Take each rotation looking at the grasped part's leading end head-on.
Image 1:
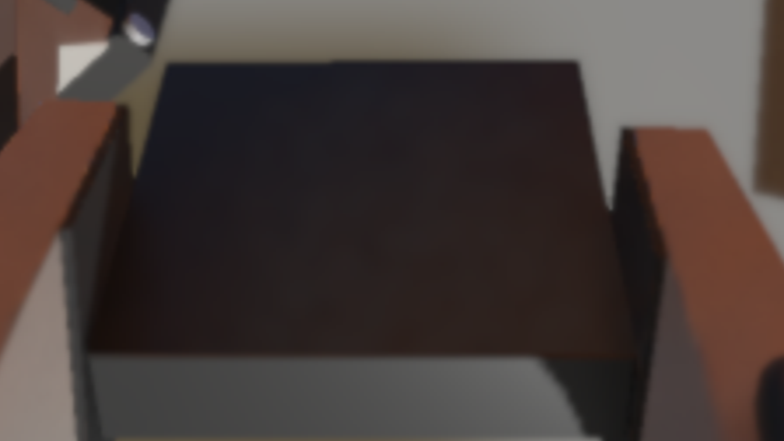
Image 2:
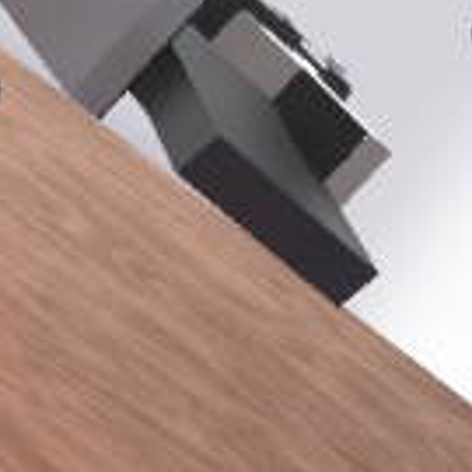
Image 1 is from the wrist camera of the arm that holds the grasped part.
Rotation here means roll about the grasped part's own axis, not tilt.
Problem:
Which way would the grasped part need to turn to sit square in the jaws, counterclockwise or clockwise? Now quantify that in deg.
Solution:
Counterclockwise, 2 deg
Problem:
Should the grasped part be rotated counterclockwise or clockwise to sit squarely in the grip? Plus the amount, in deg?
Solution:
Counterclockwise, 2 deg
